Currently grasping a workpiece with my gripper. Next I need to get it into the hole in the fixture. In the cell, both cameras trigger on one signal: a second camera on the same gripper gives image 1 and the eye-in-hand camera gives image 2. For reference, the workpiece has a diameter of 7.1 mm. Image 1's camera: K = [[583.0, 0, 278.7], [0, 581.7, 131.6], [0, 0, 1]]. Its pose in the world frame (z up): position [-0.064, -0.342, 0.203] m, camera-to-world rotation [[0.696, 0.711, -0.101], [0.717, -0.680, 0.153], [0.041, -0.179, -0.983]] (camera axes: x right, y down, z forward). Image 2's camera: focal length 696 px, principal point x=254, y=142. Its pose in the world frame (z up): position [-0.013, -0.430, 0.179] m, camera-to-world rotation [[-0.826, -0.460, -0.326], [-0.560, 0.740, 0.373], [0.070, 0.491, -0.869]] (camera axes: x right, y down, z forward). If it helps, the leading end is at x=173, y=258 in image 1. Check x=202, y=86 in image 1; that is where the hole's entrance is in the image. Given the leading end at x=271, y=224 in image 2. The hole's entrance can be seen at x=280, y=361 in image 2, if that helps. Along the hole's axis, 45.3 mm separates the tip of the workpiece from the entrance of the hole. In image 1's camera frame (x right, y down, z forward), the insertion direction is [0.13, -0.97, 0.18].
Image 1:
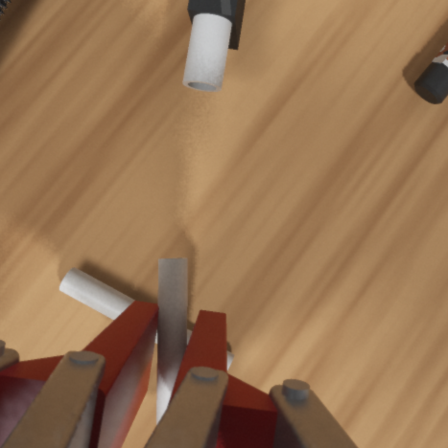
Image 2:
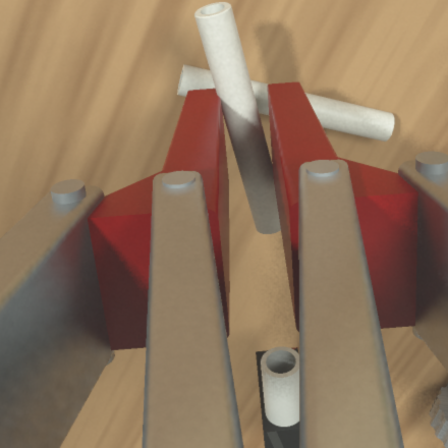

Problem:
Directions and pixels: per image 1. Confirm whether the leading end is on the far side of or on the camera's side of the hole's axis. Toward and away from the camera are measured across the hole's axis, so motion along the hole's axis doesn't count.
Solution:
Camera's side
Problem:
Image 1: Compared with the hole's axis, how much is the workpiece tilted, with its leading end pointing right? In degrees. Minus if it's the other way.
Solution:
-9
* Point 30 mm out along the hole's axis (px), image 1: x=183, y=198
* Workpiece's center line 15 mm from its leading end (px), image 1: x=172, y=321
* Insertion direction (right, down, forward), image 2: [0.07, 0.87, 0.49]
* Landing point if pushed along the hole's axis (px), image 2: x=281, y=367
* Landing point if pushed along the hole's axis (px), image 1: x=201, y=84
